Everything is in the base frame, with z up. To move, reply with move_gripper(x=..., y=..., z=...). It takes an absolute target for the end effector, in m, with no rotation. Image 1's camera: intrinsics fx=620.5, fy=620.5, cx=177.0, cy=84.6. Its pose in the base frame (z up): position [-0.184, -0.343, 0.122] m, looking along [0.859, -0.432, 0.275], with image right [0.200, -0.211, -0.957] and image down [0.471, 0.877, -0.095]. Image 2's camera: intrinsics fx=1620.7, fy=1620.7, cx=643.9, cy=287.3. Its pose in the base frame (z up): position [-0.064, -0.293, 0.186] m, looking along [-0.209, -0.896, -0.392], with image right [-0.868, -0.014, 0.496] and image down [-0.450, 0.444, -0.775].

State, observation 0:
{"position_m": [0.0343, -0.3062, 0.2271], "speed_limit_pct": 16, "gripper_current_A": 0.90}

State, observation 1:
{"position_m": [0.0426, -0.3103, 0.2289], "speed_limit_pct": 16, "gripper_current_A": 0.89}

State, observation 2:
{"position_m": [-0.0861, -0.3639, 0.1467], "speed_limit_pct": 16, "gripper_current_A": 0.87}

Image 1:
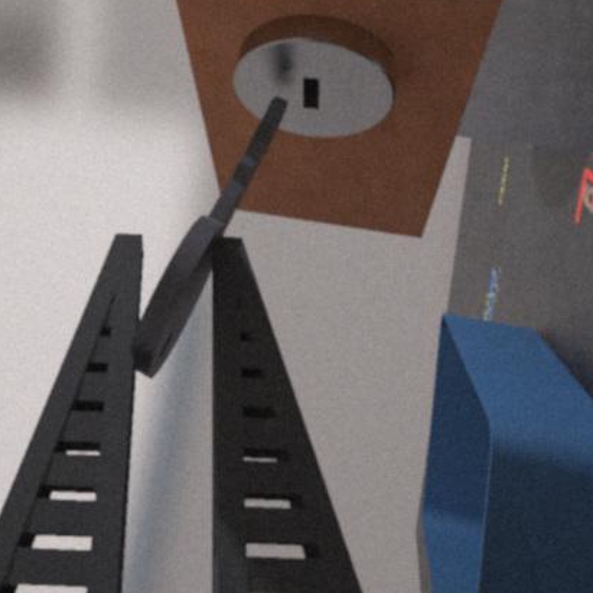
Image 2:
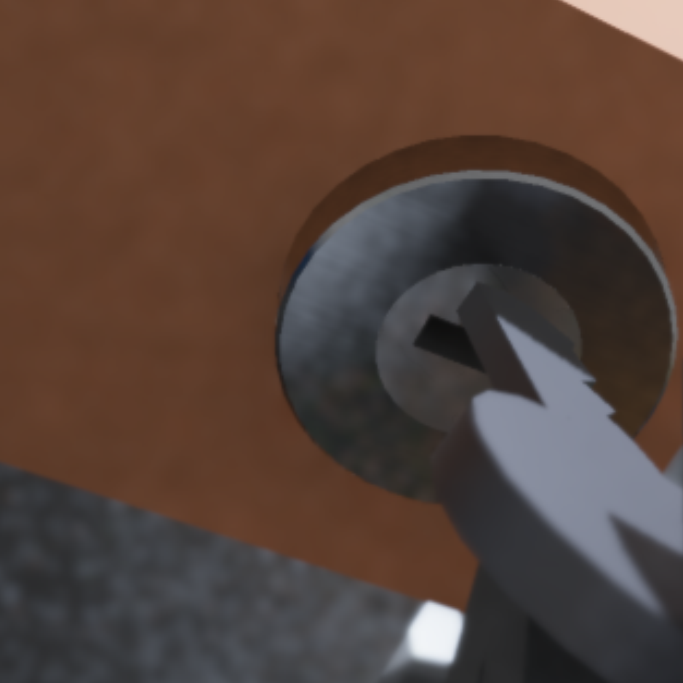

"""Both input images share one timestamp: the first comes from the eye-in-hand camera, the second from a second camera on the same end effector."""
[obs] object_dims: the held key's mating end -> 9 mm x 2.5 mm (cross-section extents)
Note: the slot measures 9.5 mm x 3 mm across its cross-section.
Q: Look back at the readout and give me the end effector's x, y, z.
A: [-0.0861, -0.3639, 0.1467]
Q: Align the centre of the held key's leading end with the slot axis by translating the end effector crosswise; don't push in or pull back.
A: move_gripper(x=-0.0863, y=-0.3639, z=0.1416)
